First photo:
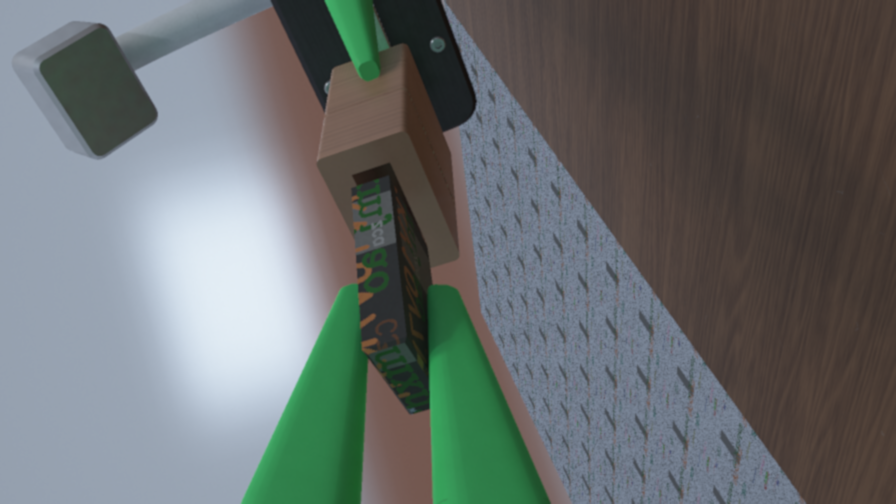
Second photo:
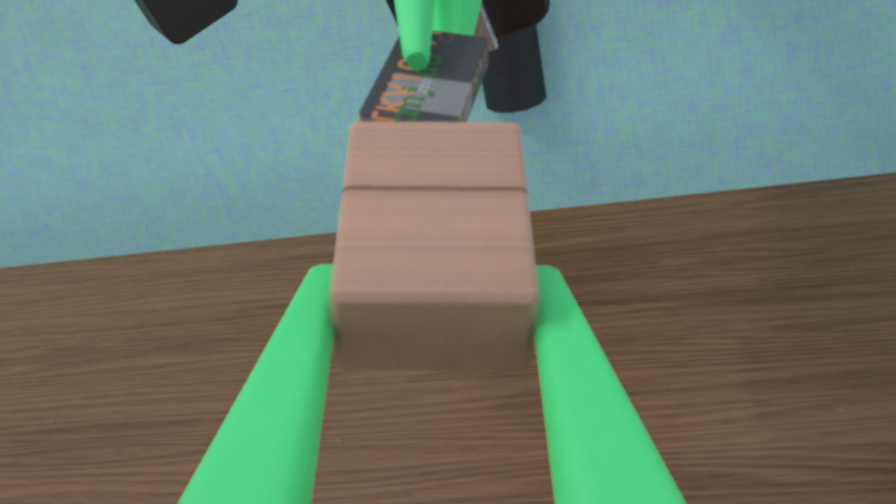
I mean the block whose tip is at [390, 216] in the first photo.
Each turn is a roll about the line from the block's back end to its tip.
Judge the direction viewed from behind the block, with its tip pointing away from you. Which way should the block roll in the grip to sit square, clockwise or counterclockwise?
Clockwise
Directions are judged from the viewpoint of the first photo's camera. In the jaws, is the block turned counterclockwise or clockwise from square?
Counterclockwise
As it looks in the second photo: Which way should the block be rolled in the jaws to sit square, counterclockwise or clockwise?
Counterclockwise
